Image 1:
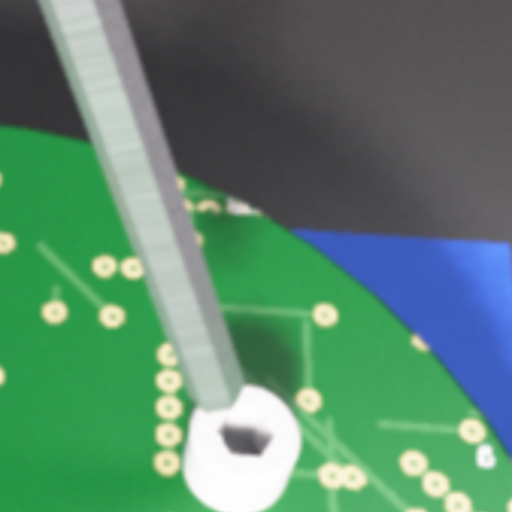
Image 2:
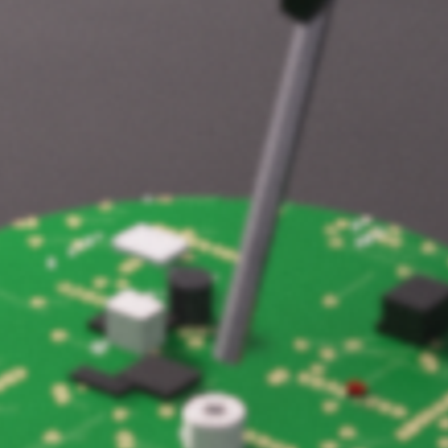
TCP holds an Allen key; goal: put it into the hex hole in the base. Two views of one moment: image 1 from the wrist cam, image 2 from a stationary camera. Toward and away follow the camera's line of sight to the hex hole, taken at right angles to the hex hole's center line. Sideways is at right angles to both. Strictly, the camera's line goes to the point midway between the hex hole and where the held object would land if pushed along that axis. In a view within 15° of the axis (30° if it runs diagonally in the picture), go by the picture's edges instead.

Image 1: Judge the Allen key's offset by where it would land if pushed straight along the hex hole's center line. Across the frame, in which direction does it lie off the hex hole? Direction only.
left

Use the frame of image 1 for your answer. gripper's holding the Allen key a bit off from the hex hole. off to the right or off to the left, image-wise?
to the left

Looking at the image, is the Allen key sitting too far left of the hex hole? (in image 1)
Yes

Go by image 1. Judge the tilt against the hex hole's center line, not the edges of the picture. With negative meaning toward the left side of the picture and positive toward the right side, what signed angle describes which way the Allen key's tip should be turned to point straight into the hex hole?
-18°

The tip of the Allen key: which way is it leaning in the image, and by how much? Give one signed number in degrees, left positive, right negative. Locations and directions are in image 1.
-18°

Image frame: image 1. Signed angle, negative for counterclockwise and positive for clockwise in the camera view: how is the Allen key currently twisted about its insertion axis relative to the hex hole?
-6°
